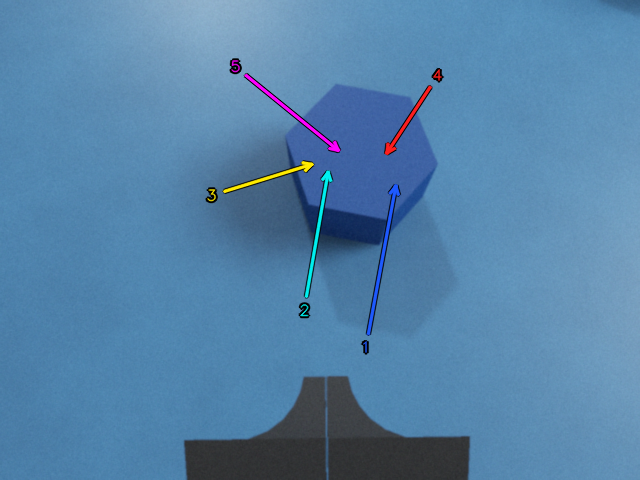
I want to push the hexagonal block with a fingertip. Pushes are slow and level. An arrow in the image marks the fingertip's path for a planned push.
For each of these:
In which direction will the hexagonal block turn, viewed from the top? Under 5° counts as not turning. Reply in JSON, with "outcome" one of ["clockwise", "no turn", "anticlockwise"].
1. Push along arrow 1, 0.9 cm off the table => {"outcome": "anticlockwise"}
